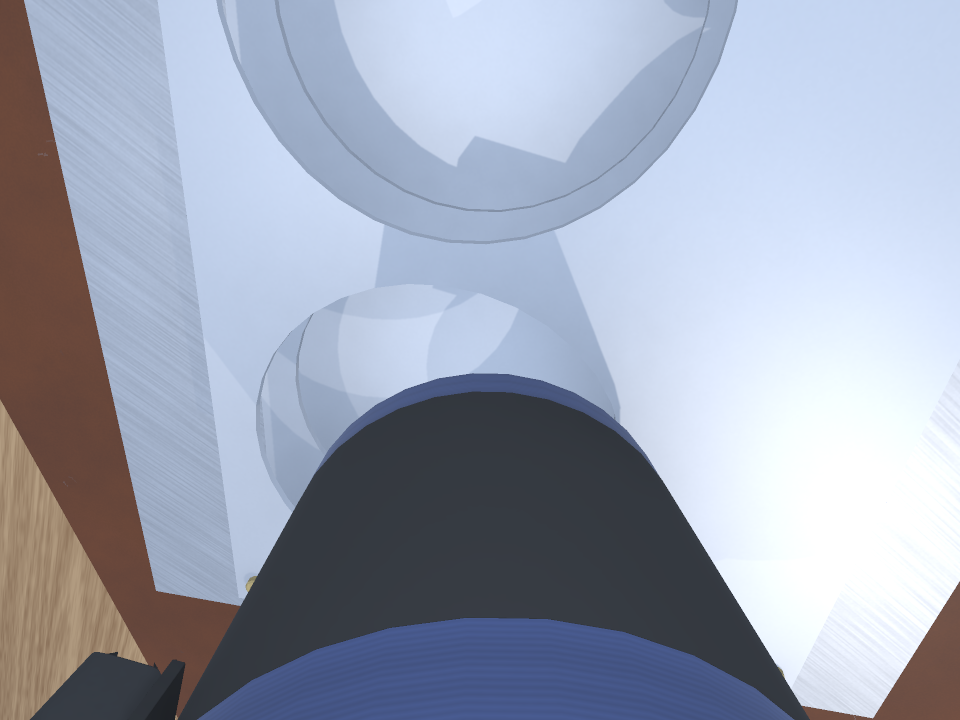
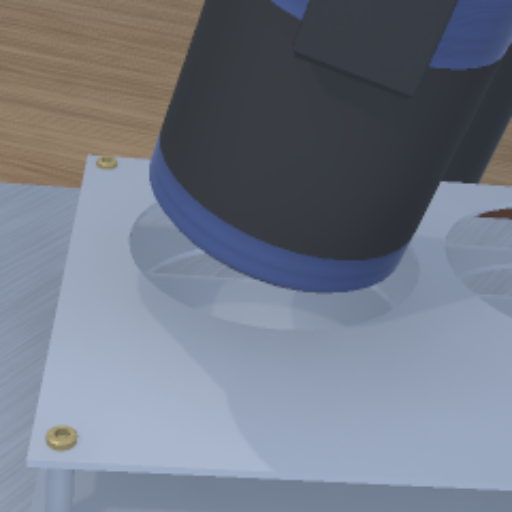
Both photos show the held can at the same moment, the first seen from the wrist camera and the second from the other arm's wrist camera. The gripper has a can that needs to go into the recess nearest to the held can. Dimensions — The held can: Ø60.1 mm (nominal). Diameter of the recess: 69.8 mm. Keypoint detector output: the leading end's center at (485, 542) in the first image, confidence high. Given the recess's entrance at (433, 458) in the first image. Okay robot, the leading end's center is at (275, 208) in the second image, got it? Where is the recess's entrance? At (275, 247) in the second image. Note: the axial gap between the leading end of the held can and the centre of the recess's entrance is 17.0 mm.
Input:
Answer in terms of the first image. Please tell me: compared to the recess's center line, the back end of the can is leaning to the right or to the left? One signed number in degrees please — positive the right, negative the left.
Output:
5
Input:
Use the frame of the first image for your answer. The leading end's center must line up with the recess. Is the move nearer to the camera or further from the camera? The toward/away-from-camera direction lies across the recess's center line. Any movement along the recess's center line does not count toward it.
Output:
Nearer
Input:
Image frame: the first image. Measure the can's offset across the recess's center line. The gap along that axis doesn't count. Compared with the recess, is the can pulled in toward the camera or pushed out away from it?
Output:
Pushed out
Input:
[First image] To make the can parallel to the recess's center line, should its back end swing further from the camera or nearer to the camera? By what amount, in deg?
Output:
Further, 13°
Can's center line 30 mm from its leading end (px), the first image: (488, 681)
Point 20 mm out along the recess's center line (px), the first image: (408, 532)
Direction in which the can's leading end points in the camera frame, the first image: [0.00, -0.27, 0.96]
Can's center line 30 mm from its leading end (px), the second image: (322, 97)
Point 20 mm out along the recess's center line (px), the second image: (284, 173)
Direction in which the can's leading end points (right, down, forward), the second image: [-0.33, 0.80, 0.50]
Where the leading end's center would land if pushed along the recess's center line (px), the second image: (267, 273)
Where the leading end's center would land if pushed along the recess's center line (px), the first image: (496, 478)
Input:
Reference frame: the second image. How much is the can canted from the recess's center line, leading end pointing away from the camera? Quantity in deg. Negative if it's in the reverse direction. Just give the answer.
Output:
5
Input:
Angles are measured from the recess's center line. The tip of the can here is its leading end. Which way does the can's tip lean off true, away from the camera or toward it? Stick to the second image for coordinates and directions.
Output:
Away
